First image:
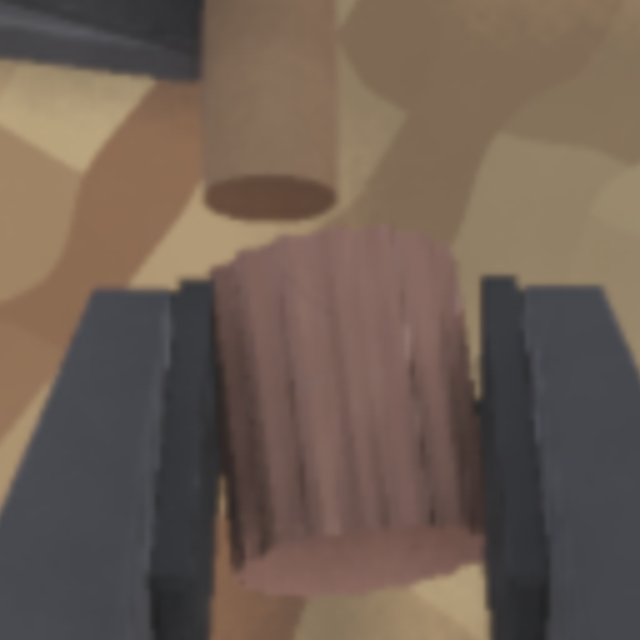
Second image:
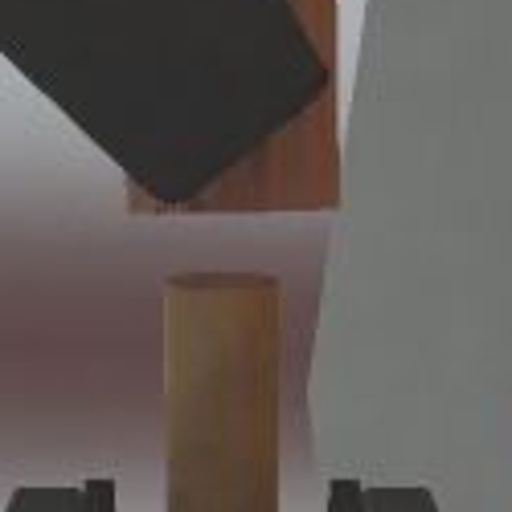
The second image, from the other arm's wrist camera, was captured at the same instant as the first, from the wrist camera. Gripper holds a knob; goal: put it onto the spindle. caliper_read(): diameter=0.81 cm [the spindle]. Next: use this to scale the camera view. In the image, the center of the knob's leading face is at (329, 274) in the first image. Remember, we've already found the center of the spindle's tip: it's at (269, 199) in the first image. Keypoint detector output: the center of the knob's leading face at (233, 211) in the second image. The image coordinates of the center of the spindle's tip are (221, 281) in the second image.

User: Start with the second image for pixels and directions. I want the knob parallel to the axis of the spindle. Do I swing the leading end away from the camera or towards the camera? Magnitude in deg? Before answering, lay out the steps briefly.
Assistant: If it were straight, the knob would be seen about 82° from end-on
It's seen about 89° from end-on
Its tail end leans 89 - 82 = 7° away from the camera, so its leading end points towards the camera
Final answer: away, 7°
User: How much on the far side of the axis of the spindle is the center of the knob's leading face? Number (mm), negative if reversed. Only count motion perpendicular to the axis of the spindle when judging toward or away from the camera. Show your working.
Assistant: The second image: leading end at (233, 211), spindle at (221, 281)
The first image: leading end at (329, 274), spindle at (269, 199)
Let g be the gap along the axis, d the offset away from the second image's camera, and s the offset to the right in the second image
s ≈ 0.8 mm
In the second image it looks 5.0 mm out along the axis: 0.99 g + 0.16 d = 5.0
In the first image it looks 3.5 mm across the axis (right is positive): 1.0 d + 0.03 s = 3.5
Solving: g = 4.5 mm, d = 3.5 mm
Final answer: +3.5
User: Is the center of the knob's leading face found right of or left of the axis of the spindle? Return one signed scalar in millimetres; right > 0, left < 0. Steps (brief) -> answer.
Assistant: Leading end at (233, 211), spindle at (221, 281)
Gap along the axis ≈ 4.5 mm
Pushed straight on, it lands at (233, 273)
Its miss has a component of 11.2 px right
Scale that way ≈ 14.13 px/mm
Offset = 11.2 / 14.13 = 0.8 mm
Final answer: +0.8
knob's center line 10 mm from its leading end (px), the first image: (349, 436)
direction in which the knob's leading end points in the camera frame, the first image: [-0.12, -0.94, 0.32]
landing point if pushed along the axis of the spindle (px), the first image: (328, 204)
